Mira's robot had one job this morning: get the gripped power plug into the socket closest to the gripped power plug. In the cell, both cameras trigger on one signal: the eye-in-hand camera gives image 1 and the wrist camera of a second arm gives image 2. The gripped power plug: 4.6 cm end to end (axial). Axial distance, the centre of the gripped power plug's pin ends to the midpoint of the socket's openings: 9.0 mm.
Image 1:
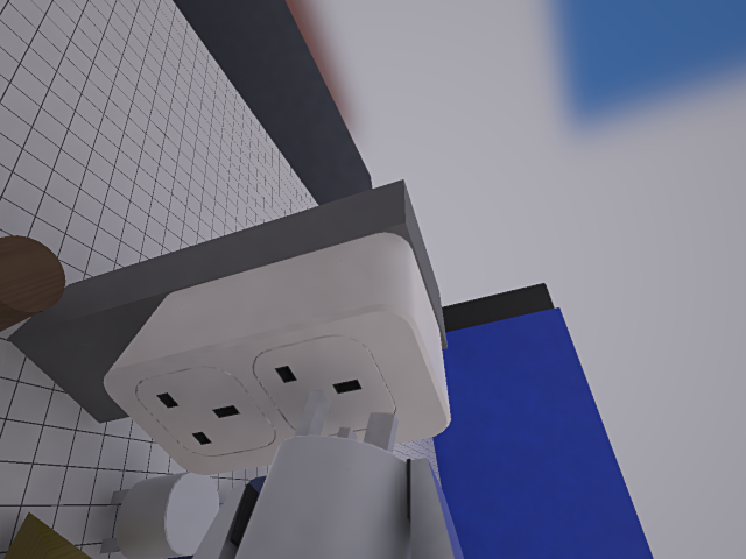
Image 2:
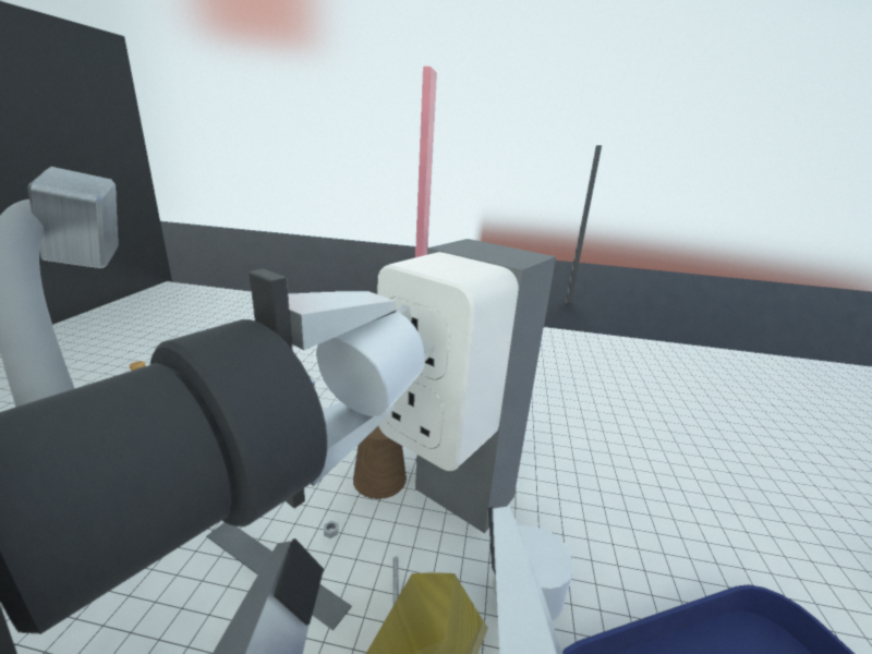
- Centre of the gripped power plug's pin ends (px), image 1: (362, 414)
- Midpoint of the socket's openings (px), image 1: (326, 391)
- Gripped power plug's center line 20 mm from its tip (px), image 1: (345, 480)
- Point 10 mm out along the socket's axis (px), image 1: (321, 416)
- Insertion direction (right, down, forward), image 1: [0.05, -0.56, 0.83]
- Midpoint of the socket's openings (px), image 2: (413, 338)
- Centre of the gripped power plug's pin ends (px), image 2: (409, 324)
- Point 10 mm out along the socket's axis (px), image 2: (401, 344)
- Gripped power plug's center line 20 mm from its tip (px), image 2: (386, 346)
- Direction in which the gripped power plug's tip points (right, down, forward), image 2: [0.50, -0.52, 0.69]
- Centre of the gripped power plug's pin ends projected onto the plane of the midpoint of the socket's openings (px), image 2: (420, 319)
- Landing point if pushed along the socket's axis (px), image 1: (364, 392)
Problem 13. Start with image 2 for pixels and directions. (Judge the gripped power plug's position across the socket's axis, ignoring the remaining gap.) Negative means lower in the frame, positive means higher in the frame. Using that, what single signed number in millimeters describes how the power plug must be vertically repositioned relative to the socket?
-7 mm
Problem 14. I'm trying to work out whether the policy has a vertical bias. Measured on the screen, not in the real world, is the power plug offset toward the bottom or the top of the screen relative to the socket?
Top
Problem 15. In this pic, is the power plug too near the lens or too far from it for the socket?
Too near
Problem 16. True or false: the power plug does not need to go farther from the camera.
False
